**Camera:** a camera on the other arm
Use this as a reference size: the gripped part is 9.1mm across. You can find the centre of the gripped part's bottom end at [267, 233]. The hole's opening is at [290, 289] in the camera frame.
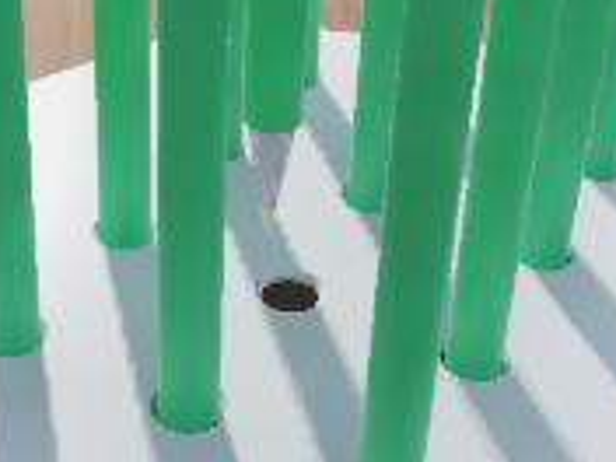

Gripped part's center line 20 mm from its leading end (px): [272, 125]
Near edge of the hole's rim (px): [289, 308]
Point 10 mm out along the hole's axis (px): [293, 240]
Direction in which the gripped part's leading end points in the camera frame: [-0.04, 0.85, 0.53]
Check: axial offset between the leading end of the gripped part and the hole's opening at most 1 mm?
No
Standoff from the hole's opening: 13.0 mm
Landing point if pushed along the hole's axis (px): [264, 298]
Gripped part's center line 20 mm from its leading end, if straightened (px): [272, 125]
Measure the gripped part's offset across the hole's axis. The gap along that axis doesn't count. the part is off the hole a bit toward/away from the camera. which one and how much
toward, 2.6 mm
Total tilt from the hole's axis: 0°
